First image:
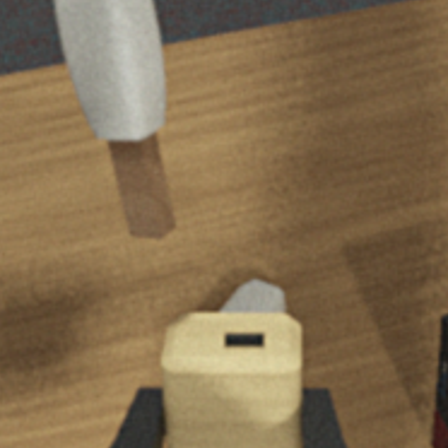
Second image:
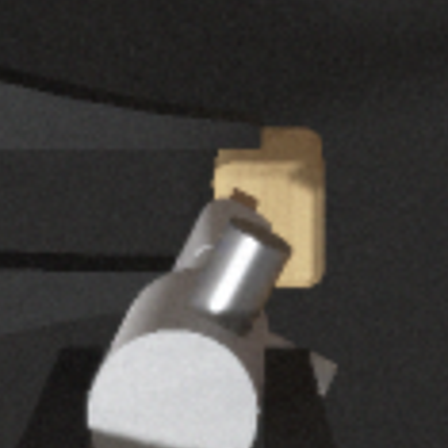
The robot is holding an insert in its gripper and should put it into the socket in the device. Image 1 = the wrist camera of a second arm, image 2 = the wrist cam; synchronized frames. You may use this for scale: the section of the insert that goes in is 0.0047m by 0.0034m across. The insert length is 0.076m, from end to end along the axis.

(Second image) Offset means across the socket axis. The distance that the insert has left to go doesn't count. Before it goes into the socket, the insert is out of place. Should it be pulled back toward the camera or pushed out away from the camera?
Pushed out

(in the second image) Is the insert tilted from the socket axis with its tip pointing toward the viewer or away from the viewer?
away

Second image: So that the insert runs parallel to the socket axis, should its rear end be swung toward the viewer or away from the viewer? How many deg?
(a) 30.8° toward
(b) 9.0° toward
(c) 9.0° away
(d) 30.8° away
c

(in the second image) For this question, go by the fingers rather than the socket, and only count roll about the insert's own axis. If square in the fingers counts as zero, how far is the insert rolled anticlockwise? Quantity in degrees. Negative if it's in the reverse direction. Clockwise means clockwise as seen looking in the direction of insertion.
-27.4

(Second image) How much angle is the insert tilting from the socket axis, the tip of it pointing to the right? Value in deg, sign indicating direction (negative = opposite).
2.4

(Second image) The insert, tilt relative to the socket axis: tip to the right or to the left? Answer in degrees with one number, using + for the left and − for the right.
-2.4

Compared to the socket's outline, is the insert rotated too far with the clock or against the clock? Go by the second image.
with

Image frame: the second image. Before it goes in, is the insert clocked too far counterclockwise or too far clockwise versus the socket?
clockwise
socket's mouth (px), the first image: [244, 340]
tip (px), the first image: [153, 231]
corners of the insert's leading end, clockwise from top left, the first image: [129, 236], [145, 224], [176, 227], [161, 239]
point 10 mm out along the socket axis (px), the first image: [242, 269]
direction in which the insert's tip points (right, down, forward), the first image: [0.14, 0.95, 0.28]
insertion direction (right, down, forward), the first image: [-0.01, 0.97, 0.25]
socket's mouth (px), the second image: [257, 241]
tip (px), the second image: [237, 209]
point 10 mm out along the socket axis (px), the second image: [255, 271]
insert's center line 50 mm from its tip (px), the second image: [201, 321]
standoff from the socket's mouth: 15.8 mm
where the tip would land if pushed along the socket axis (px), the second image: [242, 166]
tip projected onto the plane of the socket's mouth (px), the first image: [160, 346]
